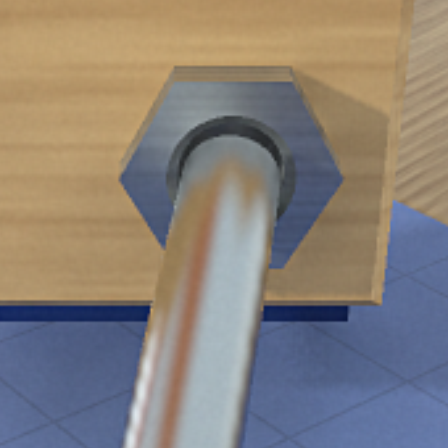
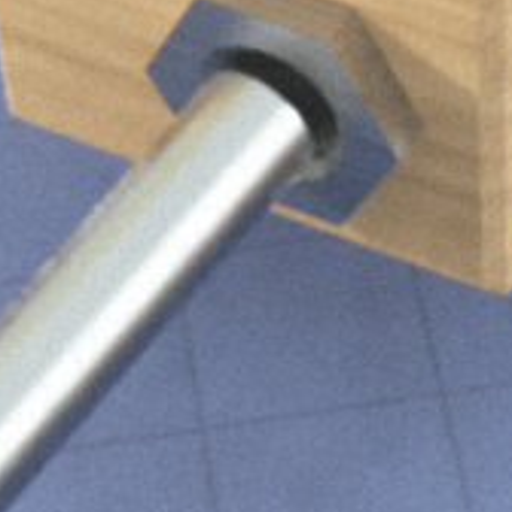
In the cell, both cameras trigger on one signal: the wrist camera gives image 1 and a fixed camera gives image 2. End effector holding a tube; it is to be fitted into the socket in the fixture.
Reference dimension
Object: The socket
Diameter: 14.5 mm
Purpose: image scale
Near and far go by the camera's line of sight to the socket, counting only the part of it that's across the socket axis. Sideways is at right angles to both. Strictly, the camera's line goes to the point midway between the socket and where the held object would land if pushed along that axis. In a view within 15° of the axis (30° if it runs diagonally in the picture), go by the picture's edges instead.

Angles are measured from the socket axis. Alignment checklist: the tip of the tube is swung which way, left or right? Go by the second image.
right
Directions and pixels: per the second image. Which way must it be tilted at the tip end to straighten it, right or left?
left
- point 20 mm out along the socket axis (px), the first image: [235, 248]
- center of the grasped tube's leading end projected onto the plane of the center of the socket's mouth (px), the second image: [268, 110]
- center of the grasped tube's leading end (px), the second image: [261, 118]
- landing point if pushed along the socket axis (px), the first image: [231, 175]
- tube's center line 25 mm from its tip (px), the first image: [209, 296]
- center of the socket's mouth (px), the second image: [269, 114]
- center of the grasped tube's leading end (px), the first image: [231, 180]
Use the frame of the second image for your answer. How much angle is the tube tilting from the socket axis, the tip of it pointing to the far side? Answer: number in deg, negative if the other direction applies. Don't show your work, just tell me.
-11
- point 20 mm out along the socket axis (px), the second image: [167, 238]
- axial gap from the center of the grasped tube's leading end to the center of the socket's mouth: 1.5 mm
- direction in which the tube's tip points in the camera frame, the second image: [0.56, -0.72, 0.41]
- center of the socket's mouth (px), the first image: [231, 179]
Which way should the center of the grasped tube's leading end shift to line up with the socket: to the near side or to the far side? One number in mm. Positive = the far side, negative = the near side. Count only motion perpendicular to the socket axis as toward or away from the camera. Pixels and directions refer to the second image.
0.5
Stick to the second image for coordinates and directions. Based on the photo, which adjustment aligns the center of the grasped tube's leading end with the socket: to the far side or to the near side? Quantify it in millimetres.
far side, 0.5 mm
